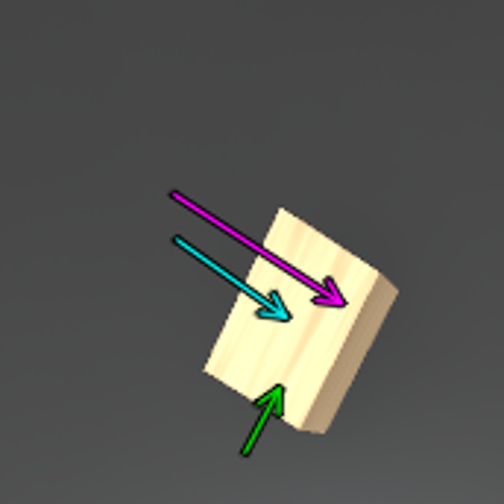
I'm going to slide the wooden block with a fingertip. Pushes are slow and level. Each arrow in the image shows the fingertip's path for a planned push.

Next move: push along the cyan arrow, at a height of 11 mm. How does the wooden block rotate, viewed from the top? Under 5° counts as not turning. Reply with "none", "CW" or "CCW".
none
